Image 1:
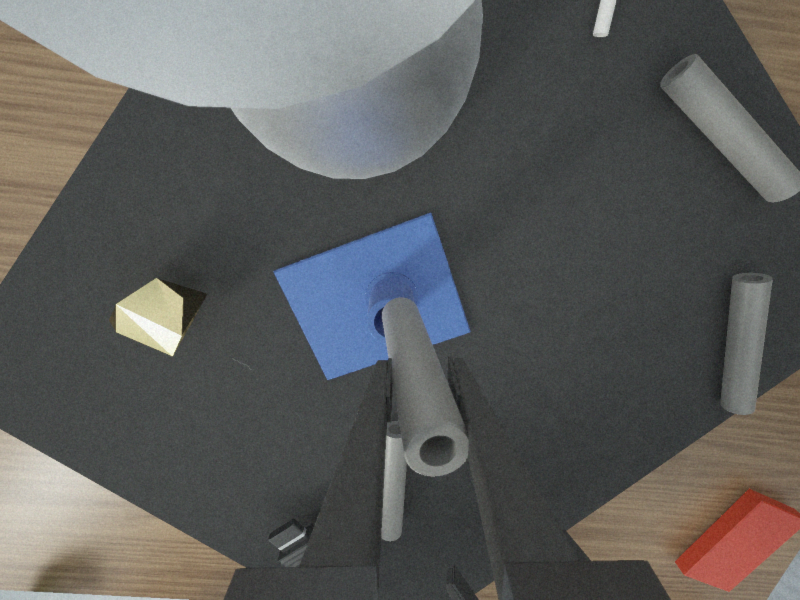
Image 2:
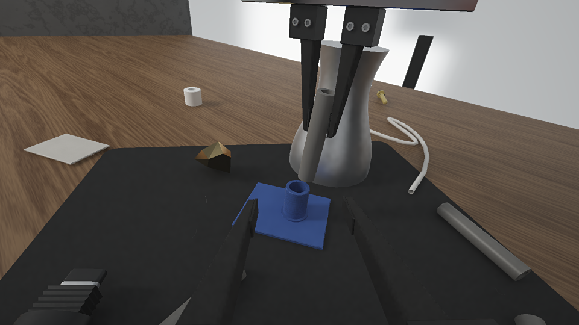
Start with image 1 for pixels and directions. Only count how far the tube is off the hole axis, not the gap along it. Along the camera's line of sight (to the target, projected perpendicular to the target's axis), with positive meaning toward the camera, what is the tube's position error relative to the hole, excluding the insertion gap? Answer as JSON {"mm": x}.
{"mm": 6.1}
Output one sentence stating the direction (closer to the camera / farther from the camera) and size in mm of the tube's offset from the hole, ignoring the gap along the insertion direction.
The tube is 6.1 mm closer to the camera.
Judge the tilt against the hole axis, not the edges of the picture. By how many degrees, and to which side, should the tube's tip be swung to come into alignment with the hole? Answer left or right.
4 degrees, right
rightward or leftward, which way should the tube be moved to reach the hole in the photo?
leftward
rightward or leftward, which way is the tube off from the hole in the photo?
rightward
